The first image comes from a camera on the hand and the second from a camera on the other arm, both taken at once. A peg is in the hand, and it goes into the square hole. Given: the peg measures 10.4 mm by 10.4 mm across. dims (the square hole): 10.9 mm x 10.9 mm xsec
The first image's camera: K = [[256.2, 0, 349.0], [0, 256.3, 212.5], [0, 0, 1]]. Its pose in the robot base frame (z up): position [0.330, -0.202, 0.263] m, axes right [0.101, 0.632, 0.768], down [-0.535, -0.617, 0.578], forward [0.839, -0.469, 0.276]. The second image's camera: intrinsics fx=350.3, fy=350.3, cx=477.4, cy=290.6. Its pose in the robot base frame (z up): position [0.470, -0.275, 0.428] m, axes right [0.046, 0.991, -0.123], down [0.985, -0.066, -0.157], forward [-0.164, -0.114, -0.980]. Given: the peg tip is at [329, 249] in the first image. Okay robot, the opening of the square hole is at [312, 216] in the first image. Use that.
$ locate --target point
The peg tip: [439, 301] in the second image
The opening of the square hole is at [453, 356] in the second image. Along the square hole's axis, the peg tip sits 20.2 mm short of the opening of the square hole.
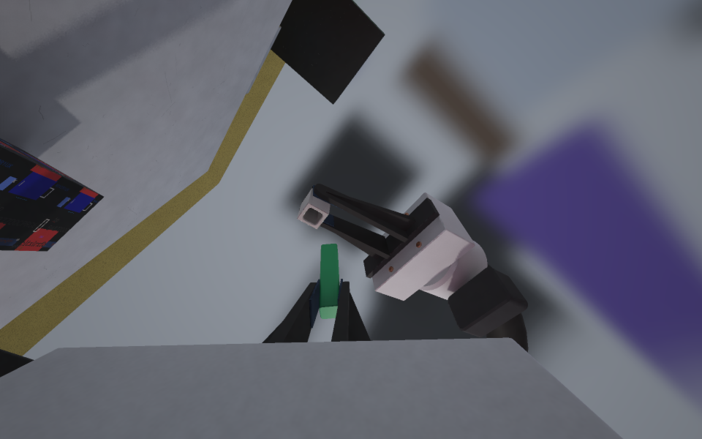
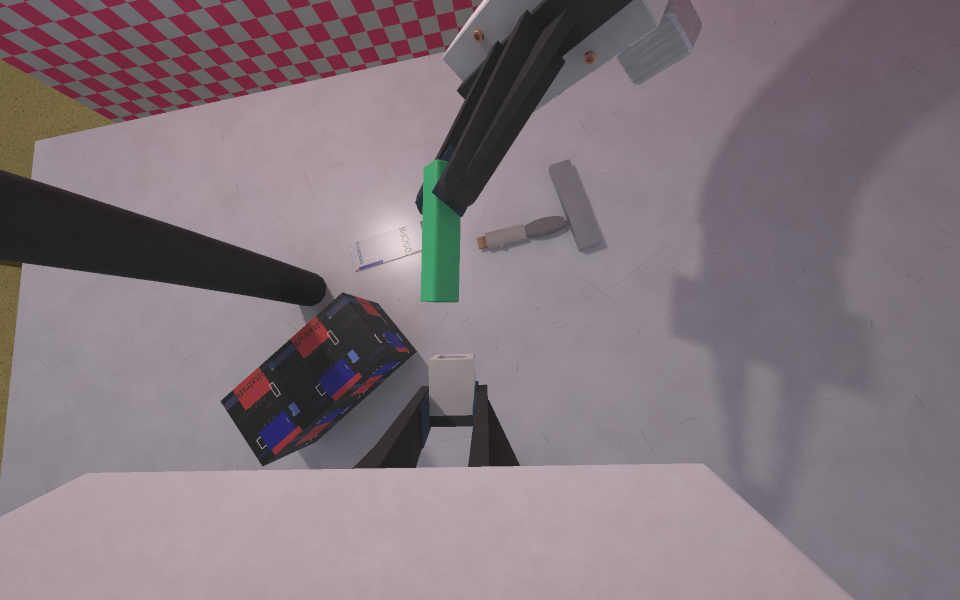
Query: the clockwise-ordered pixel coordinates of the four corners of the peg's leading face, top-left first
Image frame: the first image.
[321, 244], [336, 243], [337, 254], [322, 255]
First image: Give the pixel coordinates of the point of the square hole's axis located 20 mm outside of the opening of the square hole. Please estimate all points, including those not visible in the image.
[308, 235]
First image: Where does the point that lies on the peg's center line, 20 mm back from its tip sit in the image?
[329, 273]
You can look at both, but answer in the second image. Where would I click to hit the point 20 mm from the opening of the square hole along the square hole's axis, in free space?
[451, 303]
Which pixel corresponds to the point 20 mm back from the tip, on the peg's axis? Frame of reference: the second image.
[440, 242]
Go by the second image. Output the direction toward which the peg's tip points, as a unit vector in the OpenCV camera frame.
[-0.02, 1.00, 0.00]
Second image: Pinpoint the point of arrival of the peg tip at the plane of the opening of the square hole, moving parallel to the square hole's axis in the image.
[440, 362]
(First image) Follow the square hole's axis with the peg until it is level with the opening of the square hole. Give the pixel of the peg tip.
[331, 230]
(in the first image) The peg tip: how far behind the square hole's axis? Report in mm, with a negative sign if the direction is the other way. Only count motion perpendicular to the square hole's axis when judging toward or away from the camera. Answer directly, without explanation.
8.8
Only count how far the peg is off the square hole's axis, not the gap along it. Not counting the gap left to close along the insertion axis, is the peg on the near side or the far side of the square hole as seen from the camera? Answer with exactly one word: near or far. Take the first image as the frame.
far
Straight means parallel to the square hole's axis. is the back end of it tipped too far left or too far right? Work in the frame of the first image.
right
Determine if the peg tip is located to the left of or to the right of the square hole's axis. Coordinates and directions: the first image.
right
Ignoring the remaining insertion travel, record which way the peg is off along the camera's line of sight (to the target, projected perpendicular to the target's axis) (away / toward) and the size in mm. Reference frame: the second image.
Toward, 16.5 mm
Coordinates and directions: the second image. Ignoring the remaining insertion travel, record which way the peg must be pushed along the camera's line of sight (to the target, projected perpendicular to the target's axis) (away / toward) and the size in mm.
Away, 16.5 mm
